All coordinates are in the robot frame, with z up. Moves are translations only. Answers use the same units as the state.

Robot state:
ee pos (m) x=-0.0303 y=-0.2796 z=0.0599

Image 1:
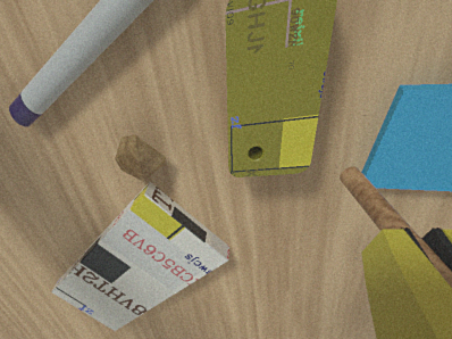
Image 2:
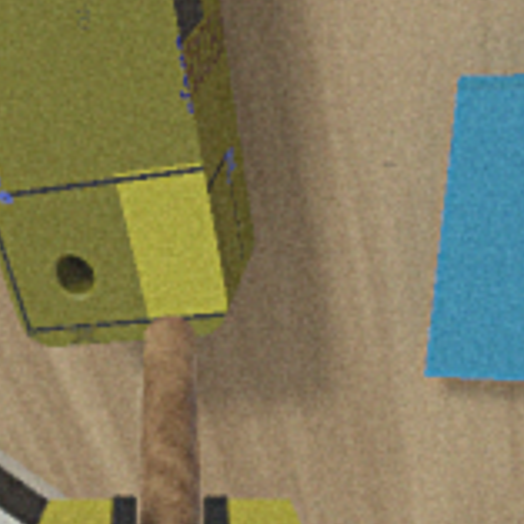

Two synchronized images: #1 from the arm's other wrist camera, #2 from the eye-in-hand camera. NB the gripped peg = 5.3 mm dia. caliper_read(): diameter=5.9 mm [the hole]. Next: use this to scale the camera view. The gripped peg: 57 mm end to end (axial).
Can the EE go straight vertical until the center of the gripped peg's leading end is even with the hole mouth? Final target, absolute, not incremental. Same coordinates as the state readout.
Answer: x=-0.0303 y=-0.2796 z=0.0221
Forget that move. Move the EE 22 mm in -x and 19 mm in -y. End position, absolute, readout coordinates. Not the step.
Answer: x=-0.0523 y=-0.2986 z=0.0599
